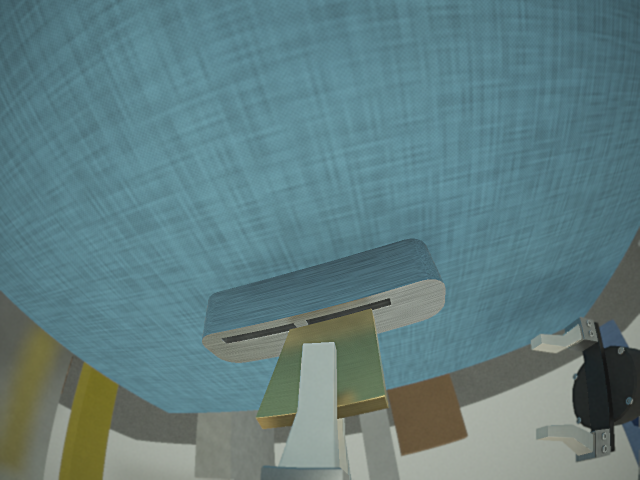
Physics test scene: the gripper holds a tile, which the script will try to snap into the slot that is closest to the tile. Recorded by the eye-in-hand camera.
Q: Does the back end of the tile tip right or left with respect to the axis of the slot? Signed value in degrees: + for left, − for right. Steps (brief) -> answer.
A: Tip at (331, 324)
10 mm back along its center line: (330, 334)
If it were straight, that would be at (334, 342)
The difference has a component of 2.2 px left
At about 2.24 px/mm, that's 2.2 / 2.24 = 1.0 mm
Its back end leans asin(1.0 / 10) = 6° that way, so its tip points right
Final answer: 6
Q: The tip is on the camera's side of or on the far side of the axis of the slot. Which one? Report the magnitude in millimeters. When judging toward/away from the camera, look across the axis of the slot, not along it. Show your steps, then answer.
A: Tip at (331, 324), slot at (348, 313)
Gap along the axis ≈ 4.2 mm
Pushed straight in, it lands at (330, 317)
Its miss has a component of 0.7 px away from the camera
Scale that way ≈ 1.13 px/mm
Offset = 0.7 / 1.13 = 0.6 mm
Final answer: far side, 0.6 mm
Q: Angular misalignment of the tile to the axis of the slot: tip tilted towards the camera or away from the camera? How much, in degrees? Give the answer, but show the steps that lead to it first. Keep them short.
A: If it were straight, the tile would be seen about 58° from end-on
It's seen about 27° from end-on
Its back end leans 58 - 27 = 31° towards the camera, so its tip points away from the camera
Final answer: away, 31°
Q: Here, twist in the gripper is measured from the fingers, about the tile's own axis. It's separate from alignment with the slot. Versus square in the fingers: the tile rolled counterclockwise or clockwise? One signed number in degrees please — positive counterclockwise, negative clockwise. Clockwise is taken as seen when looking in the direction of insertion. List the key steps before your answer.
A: Across its tip, its midline runs from (291, 333) to (373, 313)
Square in the fingers, that would run from (289, 327) to (374, 320)
So it's rolled about 11° counterclockwise
Final answer: 11
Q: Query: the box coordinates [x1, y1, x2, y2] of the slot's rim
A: [305, 298, 391, 326]
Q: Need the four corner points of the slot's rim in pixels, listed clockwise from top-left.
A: (305, 320), (389, 298), (391, 305), (309, 326)
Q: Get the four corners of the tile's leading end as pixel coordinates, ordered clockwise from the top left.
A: (289, 329), (371, 308), (374, 318), (293, 338)
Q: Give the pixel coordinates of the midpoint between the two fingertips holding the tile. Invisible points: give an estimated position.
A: (325, 363)
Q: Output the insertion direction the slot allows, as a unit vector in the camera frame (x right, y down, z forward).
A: [-0.09, -0.66, 0.74]
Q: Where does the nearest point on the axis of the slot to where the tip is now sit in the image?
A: (350, 320)
